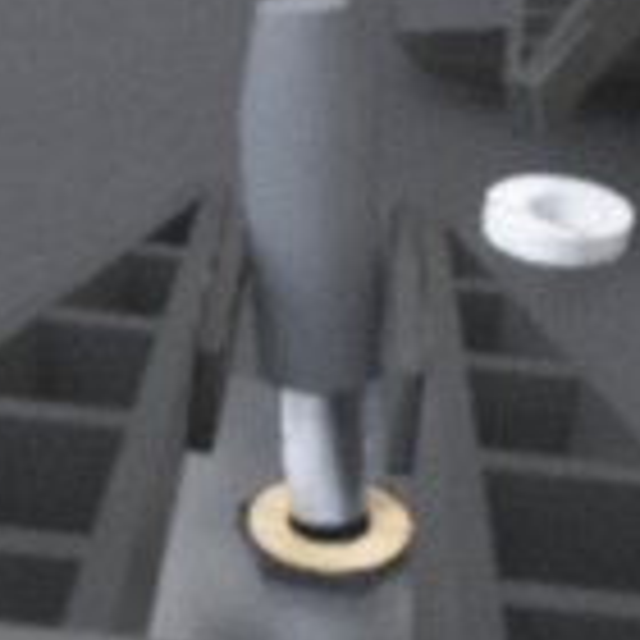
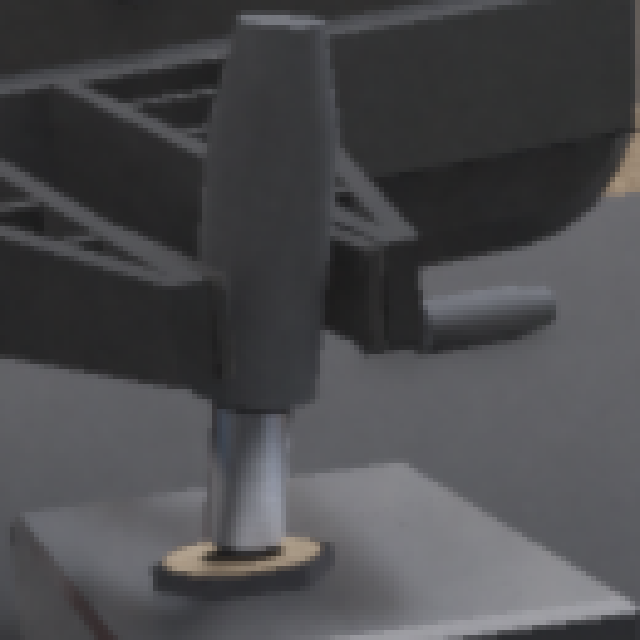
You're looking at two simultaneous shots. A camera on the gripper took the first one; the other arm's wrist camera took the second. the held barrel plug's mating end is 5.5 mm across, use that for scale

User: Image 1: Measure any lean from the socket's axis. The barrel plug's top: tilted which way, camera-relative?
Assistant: Away from the camera.
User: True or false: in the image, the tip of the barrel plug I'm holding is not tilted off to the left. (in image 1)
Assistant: True
